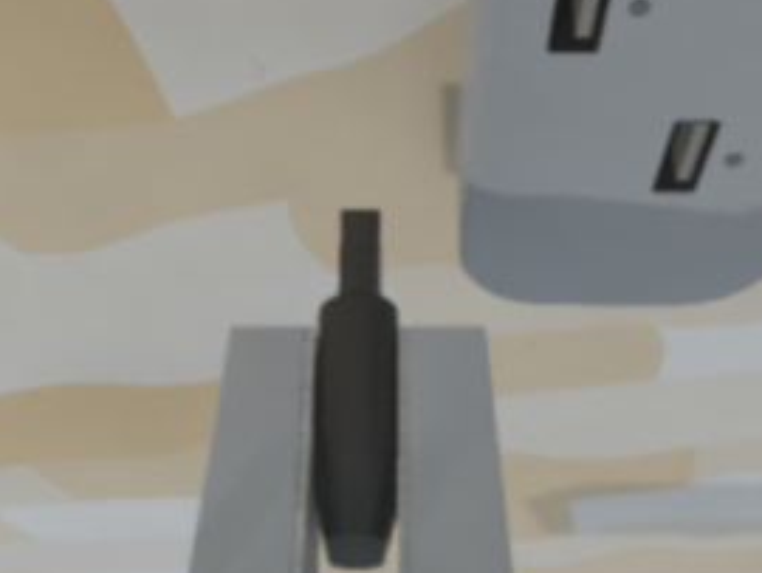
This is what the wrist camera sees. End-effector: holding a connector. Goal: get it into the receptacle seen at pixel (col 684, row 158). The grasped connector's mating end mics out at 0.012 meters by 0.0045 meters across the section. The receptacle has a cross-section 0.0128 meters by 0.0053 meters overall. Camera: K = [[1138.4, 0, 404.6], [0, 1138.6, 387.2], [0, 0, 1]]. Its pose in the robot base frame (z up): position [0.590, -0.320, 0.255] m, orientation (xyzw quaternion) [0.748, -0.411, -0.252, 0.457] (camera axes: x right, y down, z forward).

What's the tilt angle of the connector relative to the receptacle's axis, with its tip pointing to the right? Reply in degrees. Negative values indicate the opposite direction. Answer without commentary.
0
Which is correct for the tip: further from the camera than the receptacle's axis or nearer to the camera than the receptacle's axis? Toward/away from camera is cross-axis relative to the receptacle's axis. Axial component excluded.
Further
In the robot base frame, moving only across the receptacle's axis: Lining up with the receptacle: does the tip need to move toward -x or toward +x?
+x
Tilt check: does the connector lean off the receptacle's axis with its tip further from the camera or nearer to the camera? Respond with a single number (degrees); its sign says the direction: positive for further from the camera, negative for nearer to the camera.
0
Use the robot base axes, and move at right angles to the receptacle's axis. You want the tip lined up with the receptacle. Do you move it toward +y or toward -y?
-y
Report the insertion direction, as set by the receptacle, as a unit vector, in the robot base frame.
[0.00, 0.00, -1.00]
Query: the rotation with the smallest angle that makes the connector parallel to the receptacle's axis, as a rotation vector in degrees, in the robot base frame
[0, 0, 0]
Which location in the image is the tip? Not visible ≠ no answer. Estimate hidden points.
[362, 238]
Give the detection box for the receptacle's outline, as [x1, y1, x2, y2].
[649, 120, 723, 193]
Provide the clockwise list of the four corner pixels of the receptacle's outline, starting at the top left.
[674, 120], [723, 120], [694, 193], [649, 193]
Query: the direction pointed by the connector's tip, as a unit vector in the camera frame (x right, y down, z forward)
[0.00, -0.89, 0.46]
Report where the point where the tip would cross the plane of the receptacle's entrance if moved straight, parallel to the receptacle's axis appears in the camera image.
[362, 205]
